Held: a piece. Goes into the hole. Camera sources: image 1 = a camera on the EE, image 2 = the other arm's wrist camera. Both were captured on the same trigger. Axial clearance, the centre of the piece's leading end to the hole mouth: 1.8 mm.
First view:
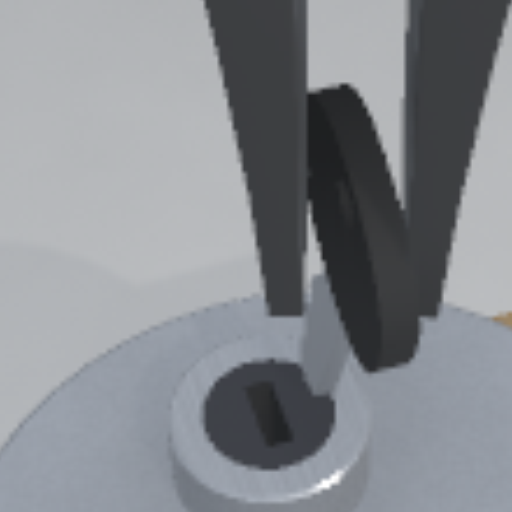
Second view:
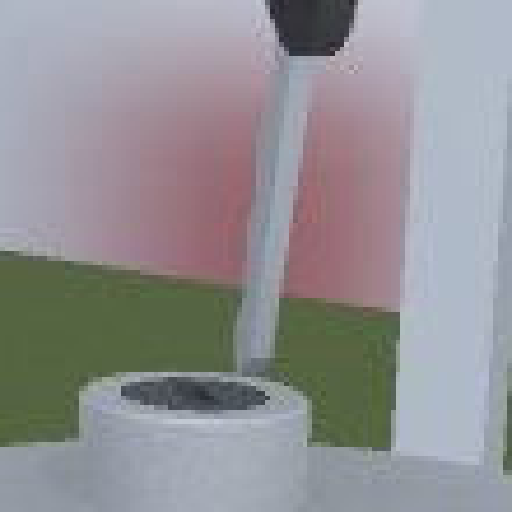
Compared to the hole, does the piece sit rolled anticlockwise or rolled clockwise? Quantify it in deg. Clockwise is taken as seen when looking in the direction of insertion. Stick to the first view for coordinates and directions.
2 degrees clockwise
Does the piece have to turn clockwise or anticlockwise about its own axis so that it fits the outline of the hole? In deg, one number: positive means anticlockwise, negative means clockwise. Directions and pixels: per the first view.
2
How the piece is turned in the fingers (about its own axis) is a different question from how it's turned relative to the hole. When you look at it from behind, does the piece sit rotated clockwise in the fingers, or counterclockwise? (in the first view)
counterclockwise
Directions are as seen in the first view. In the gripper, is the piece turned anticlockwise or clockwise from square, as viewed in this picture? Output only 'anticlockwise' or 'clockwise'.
anticlockwise
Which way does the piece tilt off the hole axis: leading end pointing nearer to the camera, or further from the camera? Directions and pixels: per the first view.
further
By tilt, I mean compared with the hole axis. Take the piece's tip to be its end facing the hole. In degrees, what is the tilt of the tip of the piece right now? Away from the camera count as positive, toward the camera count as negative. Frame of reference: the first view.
+21°
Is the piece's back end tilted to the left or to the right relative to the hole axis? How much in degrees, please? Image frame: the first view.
4 degrees right
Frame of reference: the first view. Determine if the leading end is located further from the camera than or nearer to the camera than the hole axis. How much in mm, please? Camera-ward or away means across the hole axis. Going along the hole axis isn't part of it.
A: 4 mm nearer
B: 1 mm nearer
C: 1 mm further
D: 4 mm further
D
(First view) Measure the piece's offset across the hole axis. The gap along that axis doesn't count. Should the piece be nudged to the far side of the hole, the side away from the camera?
No
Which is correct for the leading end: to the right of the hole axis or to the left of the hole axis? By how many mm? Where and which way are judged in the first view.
4 mm right
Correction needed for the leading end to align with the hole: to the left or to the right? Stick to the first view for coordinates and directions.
left
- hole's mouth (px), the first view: (268, 413)
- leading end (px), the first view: (313, 369)
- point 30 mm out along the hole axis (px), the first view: (258, 204)
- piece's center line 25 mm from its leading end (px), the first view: (337, 292)
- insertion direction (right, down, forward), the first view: [-0.01, 0.46, 0.89]
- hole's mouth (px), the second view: (195, 394)
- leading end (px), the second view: (247, 367)
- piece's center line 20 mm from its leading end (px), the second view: (277, 159)
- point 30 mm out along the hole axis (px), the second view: (212, 29)
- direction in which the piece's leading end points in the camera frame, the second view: [-0.10, 0.80, 0.60]
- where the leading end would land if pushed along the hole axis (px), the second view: (246, 387)
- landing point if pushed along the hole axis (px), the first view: (313, 380)
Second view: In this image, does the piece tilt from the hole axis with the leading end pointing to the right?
no
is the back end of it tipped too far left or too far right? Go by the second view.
right
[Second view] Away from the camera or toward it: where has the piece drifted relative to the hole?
Away from it
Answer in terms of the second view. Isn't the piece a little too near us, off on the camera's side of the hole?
No
